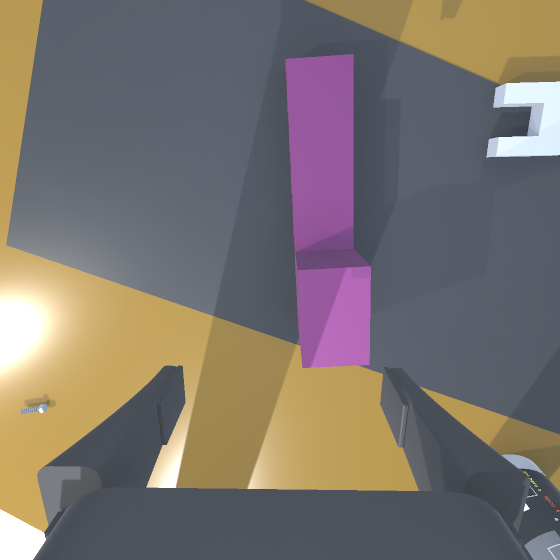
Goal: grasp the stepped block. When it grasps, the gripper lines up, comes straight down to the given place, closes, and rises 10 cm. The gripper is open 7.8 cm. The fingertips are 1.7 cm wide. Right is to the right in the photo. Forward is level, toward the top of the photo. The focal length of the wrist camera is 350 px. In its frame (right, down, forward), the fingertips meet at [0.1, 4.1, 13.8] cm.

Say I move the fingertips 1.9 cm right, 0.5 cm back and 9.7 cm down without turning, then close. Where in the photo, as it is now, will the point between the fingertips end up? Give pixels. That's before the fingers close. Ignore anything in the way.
[312, 309]

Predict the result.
It's held firmly, and lifts cleanly.

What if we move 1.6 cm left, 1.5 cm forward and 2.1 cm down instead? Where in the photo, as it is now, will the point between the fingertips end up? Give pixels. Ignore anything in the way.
[247, 329]

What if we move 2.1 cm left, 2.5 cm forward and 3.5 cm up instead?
[207, 377]

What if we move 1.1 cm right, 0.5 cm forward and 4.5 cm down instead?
[305, 327]

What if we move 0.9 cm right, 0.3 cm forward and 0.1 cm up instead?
[305, 378]
